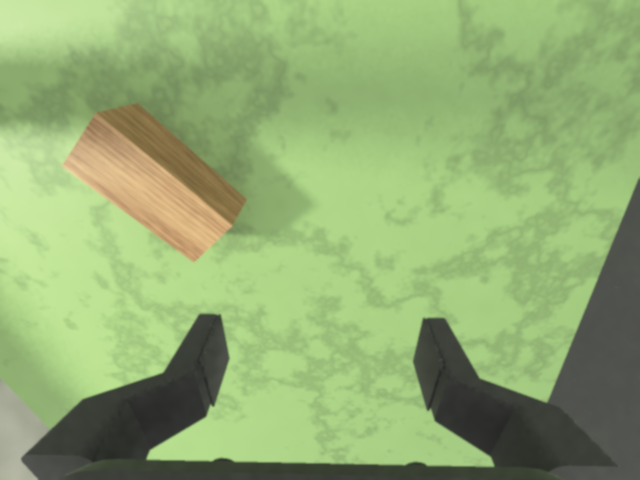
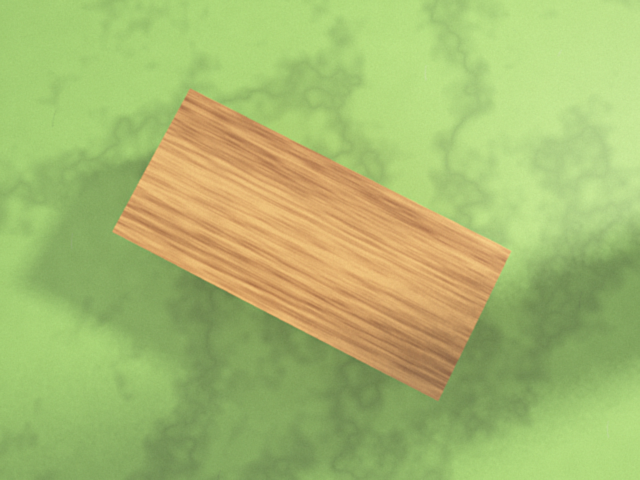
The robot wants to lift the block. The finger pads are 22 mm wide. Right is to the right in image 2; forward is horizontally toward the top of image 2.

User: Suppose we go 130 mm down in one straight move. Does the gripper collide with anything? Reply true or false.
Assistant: false
